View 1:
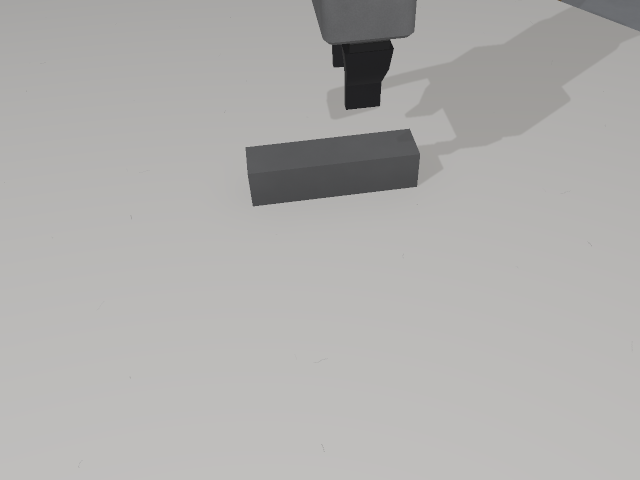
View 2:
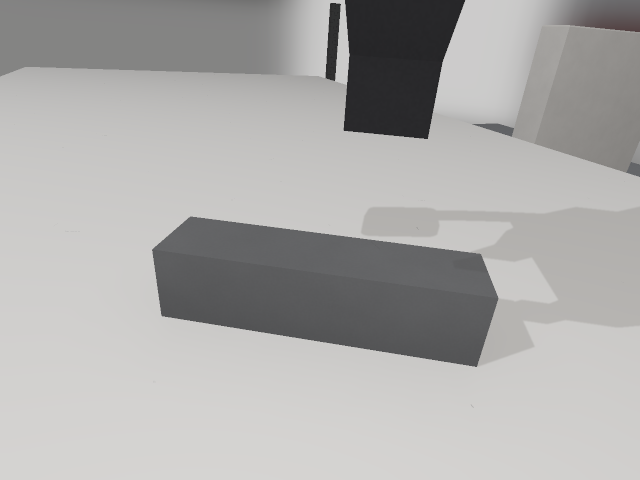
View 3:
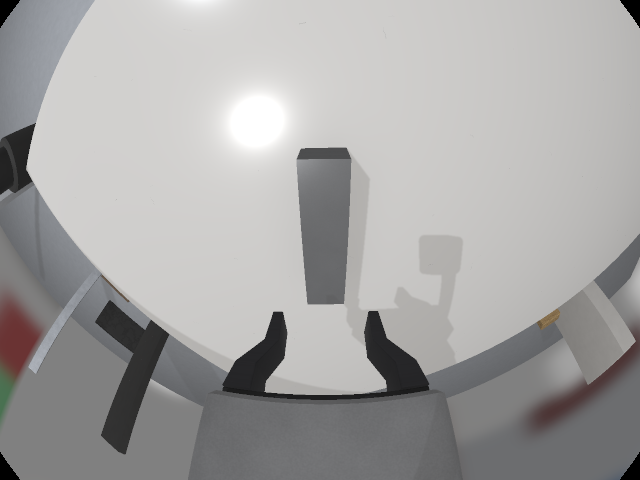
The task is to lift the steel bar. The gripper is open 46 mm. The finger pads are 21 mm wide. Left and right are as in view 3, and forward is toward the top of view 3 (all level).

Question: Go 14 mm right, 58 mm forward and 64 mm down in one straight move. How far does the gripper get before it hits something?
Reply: About 70 mm
